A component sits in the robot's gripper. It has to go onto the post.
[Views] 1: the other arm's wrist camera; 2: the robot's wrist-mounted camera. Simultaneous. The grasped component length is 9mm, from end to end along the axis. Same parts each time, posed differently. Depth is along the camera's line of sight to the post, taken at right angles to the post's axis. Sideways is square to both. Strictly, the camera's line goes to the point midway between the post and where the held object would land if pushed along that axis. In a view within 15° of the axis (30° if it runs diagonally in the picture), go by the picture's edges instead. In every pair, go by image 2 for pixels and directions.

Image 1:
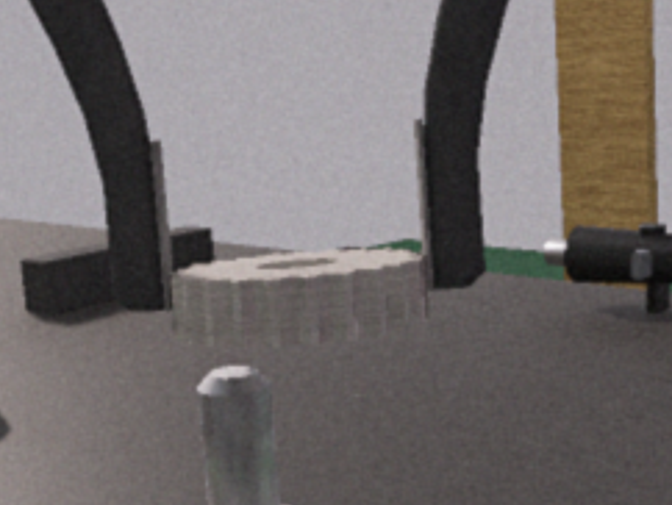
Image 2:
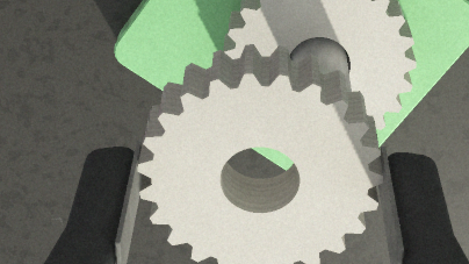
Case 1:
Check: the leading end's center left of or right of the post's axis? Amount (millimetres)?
10.3 mm left
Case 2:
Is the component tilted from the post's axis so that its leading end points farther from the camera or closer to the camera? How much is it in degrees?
4° closer
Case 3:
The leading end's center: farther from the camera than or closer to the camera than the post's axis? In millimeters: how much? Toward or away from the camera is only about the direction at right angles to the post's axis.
2.4 mm closer
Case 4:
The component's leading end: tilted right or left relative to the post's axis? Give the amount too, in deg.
0°
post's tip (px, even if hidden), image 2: [325, 138]

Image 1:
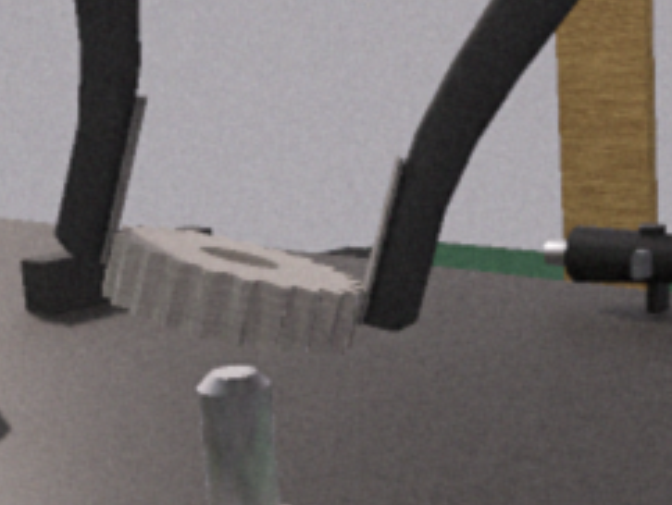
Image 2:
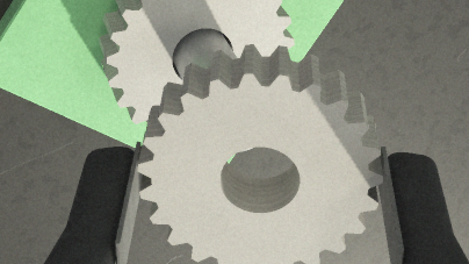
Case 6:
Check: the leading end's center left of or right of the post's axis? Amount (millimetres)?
0.8 mm right
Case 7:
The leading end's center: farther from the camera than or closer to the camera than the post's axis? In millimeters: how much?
1.7 mm closer
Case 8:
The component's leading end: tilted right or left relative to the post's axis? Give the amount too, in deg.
17° right
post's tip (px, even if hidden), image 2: [244, 130]

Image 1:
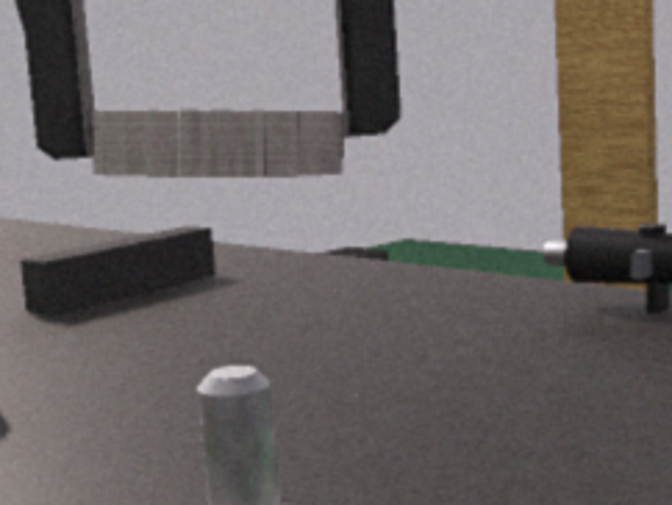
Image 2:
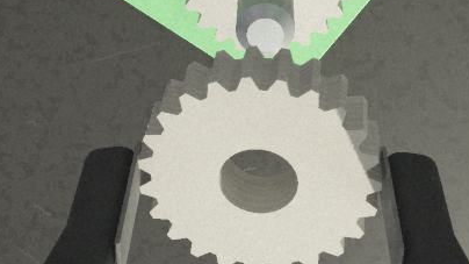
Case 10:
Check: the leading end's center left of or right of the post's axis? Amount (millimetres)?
0.1 mm left
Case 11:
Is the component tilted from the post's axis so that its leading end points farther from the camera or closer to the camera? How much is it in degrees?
4° closer
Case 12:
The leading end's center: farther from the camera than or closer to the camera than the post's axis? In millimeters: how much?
5.2 mm farther
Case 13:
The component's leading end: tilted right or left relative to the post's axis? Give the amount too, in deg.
5° right
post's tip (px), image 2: [265, 35]

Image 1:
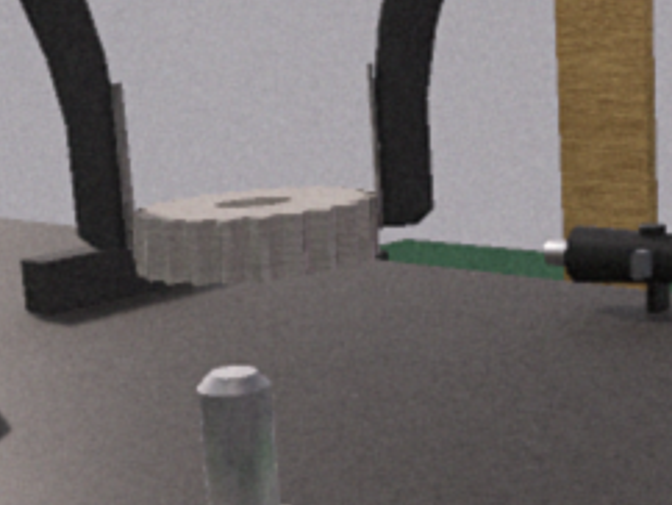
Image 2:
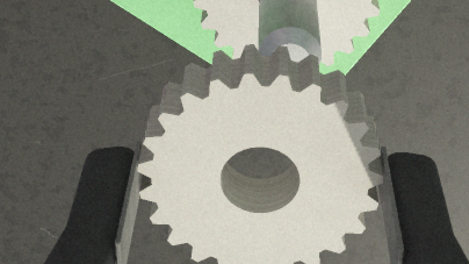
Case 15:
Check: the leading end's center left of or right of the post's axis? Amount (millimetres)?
4.7 mm left
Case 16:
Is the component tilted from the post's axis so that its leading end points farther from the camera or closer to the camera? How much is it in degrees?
0°
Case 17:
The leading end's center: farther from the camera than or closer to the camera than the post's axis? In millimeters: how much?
6.9 mm farther
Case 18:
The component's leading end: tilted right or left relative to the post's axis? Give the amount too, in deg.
0°
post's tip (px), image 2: [289, 61]

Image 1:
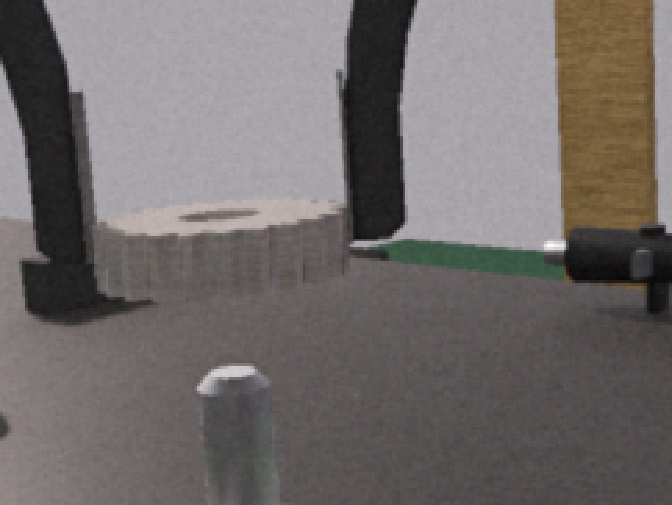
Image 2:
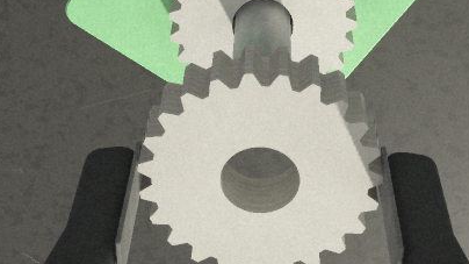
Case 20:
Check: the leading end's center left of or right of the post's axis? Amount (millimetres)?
0.0 mm
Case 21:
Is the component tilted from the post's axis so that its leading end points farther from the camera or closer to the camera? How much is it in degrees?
0°
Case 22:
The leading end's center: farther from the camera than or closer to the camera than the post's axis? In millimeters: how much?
0.0 mm
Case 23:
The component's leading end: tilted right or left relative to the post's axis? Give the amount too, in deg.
0°
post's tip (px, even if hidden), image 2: [261, 100]
